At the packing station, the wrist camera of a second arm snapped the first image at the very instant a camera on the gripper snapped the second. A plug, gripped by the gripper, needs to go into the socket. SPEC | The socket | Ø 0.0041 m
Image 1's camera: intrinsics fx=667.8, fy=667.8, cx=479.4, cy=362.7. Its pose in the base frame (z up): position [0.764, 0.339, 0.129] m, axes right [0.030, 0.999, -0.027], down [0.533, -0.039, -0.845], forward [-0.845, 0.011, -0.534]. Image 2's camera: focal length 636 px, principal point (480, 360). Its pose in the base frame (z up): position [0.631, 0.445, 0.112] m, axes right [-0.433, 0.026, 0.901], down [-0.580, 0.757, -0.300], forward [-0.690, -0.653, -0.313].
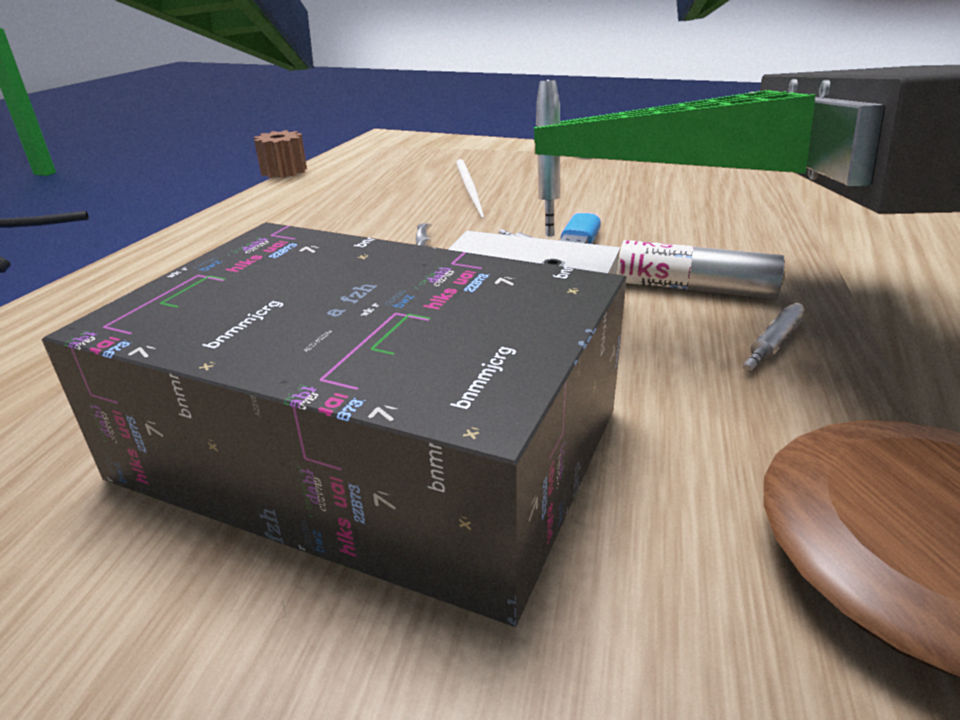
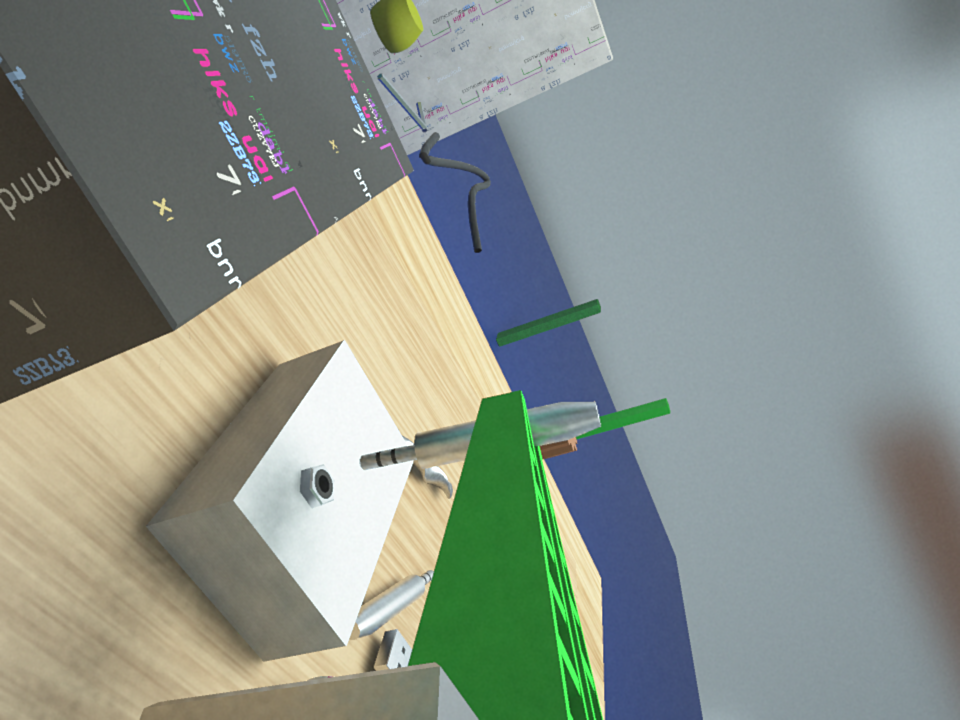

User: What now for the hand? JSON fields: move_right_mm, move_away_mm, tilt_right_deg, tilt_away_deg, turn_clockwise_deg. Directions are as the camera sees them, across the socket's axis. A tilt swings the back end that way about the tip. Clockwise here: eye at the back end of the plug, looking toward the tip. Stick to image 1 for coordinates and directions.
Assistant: {"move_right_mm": 1.3, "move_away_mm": 1.7, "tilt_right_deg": 3, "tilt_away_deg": -9, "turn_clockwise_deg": 0}
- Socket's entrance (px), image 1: (552, 262)
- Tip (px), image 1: (550, 236)
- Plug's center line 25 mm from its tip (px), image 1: (548, 166)
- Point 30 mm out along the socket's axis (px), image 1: (555, 184)
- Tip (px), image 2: (361, 463)
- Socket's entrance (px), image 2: (323, 483)
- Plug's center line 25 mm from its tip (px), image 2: (468, 440)
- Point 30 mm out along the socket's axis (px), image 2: (440, 450)
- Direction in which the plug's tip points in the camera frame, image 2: [-0.96, 0.22, 0.18]
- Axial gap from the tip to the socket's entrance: 11.0 mm
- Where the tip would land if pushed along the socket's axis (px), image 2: (320, 475)
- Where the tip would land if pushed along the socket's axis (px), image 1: (549, 264)
